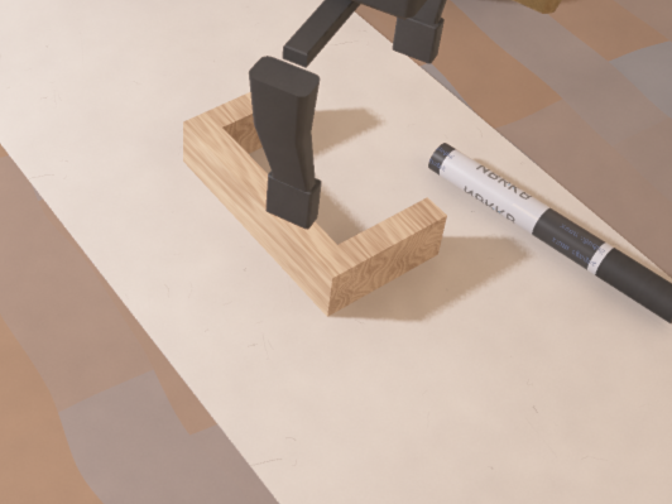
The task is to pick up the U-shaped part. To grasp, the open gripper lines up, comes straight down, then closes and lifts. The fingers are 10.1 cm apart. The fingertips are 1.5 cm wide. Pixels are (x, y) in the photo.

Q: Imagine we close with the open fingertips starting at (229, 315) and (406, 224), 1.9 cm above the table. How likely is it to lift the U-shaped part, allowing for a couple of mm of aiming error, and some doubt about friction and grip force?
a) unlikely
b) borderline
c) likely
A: a
